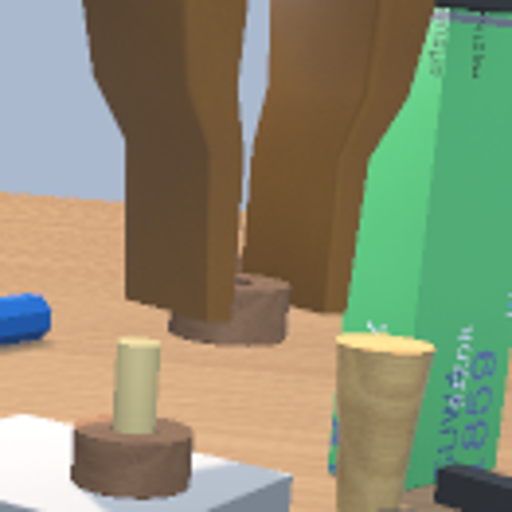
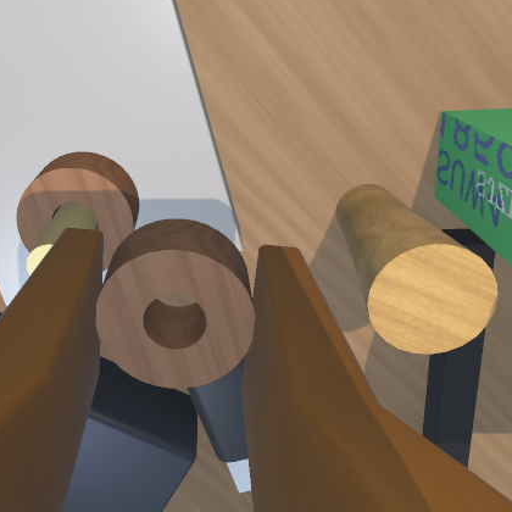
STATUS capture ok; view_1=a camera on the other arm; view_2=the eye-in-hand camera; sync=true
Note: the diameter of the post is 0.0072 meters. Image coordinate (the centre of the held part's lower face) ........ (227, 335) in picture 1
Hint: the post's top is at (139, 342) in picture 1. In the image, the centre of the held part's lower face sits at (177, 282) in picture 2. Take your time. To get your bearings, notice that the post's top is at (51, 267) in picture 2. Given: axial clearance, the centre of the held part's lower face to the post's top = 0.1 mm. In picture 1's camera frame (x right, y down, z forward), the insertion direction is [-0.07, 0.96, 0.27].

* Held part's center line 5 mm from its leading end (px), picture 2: (176, 302)

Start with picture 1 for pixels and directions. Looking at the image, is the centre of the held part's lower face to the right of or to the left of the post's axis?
Right

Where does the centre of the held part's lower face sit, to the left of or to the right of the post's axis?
Right

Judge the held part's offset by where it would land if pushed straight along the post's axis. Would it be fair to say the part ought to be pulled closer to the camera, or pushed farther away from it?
pulled

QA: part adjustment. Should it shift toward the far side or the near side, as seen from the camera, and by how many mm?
Near side, 11.1 mm
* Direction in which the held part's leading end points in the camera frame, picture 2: [0.06, -0.29, 0.96]
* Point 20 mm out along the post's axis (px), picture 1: (146, 220)
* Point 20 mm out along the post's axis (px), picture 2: (0, 360)
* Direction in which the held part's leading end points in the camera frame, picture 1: [-0.07, 0.96, 0.27]
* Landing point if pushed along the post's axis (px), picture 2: (177, 281)
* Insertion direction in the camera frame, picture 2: [0.06, -0.29, 0.96]
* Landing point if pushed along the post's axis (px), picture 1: (227, 336)
